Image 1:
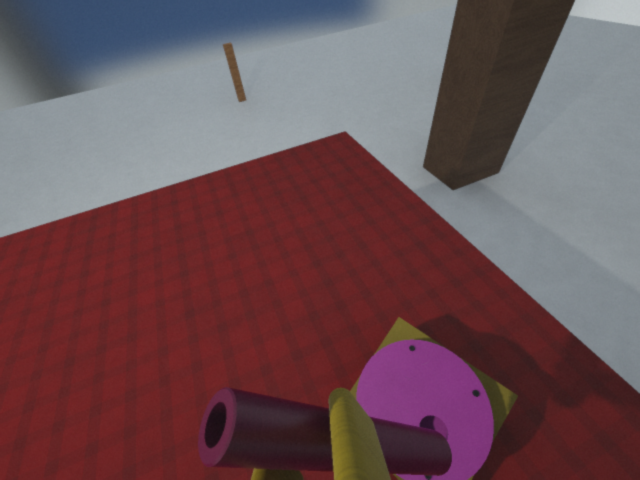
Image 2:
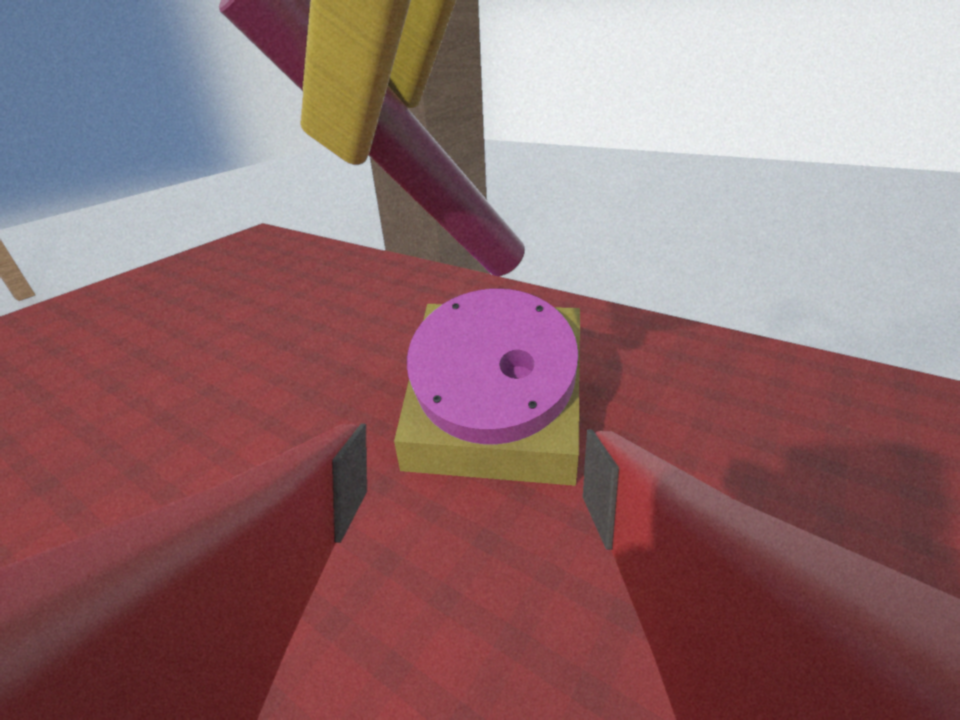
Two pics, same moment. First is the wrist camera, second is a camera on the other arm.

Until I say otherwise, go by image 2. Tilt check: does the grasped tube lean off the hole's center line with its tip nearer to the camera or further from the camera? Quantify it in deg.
further, 5°

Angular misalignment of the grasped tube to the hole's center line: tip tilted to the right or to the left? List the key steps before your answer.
Tip at (505, 256)
50 mm back along its center line: (441, 188)
If it were straight, that would be at (498, 162)
The difference has a component of 59.3 px to the left
At about 2.51 px/mm, that's 59.3 / 2.51 = 23.6 mm
Its back end leans asin(23.6 / 50) = 28° that way, so its tip points to the right
Answer: right

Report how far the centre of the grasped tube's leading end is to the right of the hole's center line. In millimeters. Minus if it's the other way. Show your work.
Tip at (505, 256), hole at (516, 363)
Gap along the axis ≈ 91.4 mm
Pushed straight in, it lands at (514, 363)
Its miss has a component of 2.6 px to the left
Scale that way ≈ 1.59 px/mm
Offset = 2.6 / 1.59 = 1.6 mm
Answer: -1.6

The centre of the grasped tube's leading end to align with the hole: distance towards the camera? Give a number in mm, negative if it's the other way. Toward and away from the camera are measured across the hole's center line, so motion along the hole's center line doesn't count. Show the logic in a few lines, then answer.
Tip at (505, 256), hole at (516, 363)
Gap along the axis ≈ 91.4 mm
Pushed straight in, it lands at (514, 363)
Its miss has a component of 0.2 px further from the camera
Scale that way ≈ 1.31 px/mm
Offset = 0.2 / 1.31 = 0.2 mm
Answer: 0.2

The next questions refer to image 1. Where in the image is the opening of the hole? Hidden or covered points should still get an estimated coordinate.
(433, 430)

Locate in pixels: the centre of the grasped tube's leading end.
(433, 451)

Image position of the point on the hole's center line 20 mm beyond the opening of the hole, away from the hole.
(433, 434)

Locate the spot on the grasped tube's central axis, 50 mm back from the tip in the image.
(380, 445)

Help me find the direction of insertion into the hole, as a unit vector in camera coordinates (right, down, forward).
[0.34, 0.41, 0.84]

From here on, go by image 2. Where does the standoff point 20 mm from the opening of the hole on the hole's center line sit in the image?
(515, 345)

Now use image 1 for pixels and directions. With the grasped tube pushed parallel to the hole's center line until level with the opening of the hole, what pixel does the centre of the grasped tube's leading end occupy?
(431, 429)
